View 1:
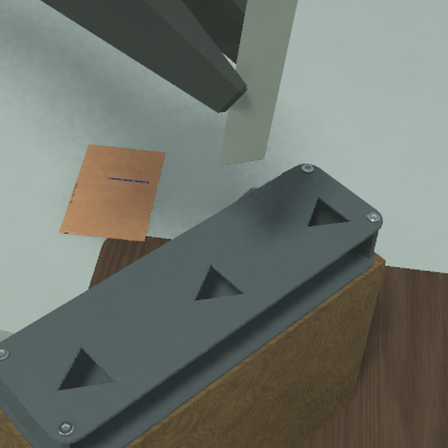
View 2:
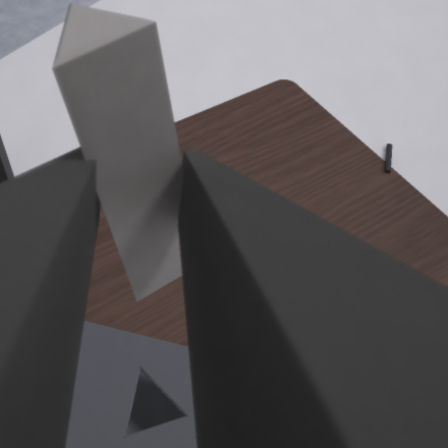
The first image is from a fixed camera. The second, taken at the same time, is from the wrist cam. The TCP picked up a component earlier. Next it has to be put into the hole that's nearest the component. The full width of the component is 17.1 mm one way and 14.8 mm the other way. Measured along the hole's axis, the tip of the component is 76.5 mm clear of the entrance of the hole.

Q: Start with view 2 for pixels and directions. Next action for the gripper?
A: Tilt the component's top 7.3° to the right and 2.0° toward the viewer, pivoting on its tip. Turn it 11.5° clockwise, as seen from its top. Move the component 4.7 mm to the left and 6.9 mm toward the viewer. Then guide it straight in.

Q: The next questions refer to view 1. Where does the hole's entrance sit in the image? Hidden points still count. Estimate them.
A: [217, 285]

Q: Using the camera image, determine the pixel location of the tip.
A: [235, 155]

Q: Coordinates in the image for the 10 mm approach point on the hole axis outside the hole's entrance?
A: [218, 268]

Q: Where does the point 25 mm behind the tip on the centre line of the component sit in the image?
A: [246, 94]

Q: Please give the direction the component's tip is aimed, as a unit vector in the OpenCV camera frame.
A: [-0.17, 0.79, 0.59]

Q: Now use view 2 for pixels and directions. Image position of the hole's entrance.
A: [150, 405]

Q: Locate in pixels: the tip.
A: [159, 268]

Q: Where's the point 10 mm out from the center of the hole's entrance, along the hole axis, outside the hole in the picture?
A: [149, 395]

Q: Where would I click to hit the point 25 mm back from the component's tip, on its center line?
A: [141, 205]

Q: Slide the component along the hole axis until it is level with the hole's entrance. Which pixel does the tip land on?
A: [163, 381]

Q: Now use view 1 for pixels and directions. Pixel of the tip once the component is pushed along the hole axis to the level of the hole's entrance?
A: [225, 300]

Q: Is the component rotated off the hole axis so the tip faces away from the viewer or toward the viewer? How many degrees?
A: Toward, 5.4°

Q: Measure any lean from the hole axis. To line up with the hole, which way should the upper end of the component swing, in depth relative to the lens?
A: Toward the lens
